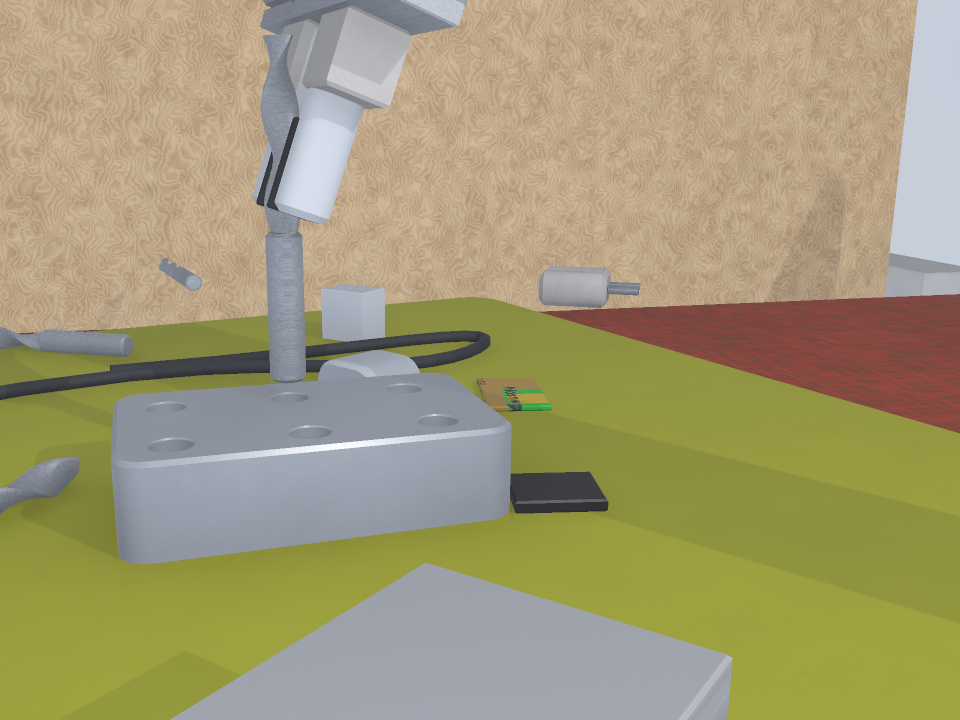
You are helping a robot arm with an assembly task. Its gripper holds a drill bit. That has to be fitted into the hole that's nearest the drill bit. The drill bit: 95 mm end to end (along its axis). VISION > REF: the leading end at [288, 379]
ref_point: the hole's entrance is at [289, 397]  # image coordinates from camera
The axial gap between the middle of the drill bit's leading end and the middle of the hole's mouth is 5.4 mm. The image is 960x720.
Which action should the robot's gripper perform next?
It's lined up and straight, so guide it straight in.
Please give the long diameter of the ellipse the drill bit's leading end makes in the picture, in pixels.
29
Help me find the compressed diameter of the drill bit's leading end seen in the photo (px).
7
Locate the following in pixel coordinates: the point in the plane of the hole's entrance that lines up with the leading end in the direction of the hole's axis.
[289, 397]
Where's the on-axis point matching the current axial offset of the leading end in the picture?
[288, 379]
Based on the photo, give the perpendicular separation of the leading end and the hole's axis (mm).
0
